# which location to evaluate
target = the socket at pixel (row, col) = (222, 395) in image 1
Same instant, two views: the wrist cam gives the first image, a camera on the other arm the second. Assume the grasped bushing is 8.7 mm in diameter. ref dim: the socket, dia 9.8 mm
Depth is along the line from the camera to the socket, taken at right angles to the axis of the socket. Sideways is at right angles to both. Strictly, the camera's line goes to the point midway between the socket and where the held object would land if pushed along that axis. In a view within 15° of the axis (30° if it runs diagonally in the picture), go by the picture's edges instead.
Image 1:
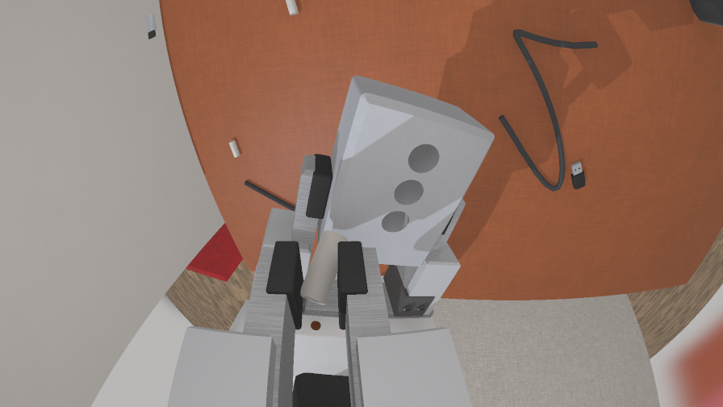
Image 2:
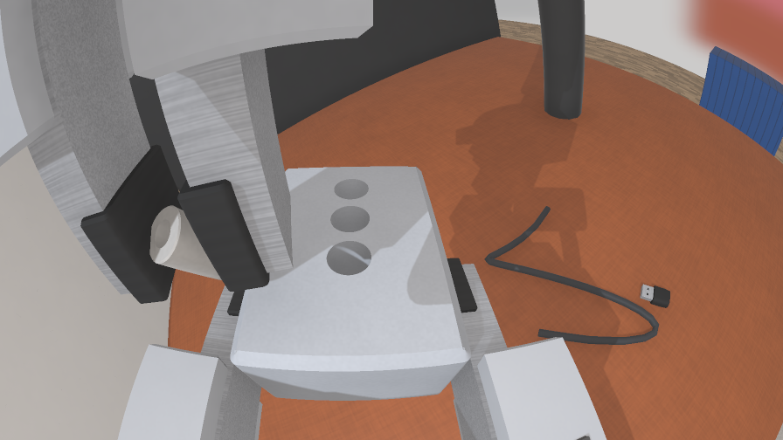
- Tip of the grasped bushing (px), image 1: (335, 237)
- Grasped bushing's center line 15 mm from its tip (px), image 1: (319, 280)
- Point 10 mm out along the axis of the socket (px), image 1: (402, 243)
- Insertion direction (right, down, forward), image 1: [-0.11, -0.61, 0.78]
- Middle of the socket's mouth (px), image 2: (348, 257)
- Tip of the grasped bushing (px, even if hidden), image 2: (249, 264)
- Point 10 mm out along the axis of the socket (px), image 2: (346, 223)
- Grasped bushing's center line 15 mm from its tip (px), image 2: (193, 245)
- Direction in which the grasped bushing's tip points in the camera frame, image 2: [0.19, 0.32, 0.93]
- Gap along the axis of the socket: 5 mm
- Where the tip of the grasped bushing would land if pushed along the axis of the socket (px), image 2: (255, 278)
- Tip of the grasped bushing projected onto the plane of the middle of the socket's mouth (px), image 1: (334, 227)
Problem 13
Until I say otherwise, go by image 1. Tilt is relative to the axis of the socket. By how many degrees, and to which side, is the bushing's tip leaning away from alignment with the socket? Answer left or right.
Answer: 26 degrees, right
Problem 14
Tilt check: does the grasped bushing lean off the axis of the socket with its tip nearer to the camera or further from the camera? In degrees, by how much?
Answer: Nearer, 19°
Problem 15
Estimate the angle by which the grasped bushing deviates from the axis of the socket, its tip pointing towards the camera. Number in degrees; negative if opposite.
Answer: +19
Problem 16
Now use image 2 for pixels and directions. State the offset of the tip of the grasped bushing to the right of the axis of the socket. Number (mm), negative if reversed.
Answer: -21
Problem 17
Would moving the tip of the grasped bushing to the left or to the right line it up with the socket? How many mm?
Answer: Right, 21 mm
